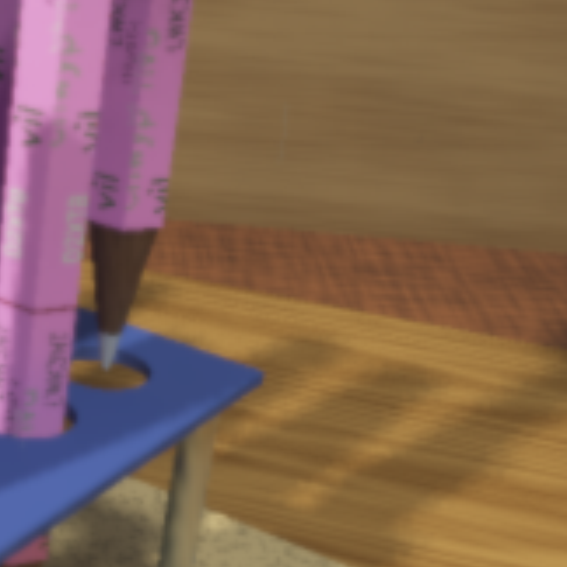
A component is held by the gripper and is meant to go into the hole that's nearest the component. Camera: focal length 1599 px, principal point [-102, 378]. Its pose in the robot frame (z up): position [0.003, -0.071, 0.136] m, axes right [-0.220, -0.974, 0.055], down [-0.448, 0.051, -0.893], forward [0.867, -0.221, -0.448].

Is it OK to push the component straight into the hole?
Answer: Yes. It's lined up and straight, so slide it straight in.

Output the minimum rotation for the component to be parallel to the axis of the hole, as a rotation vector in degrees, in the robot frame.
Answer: [0, 0, 0]

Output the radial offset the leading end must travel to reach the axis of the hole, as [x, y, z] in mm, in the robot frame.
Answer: [0.1, 0.4, 0.0]
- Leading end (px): [105, 366]
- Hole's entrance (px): [102, 367]
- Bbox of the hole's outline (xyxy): [54, 346, 151, 389]
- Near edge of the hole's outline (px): [99, 389]
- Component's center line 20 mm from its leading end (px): [123, 221]
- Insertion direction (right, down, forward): [-0.05, 0.89, 0.45]
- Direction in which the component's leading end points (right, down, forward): [-0.05, 0.89, 0.45]

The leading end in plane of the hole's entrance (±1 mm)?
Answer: Yes
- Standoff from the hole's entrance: 0.2 mm
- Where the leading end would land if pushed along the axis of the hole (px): [105, 367]
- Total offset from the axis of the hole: 0.4 mm
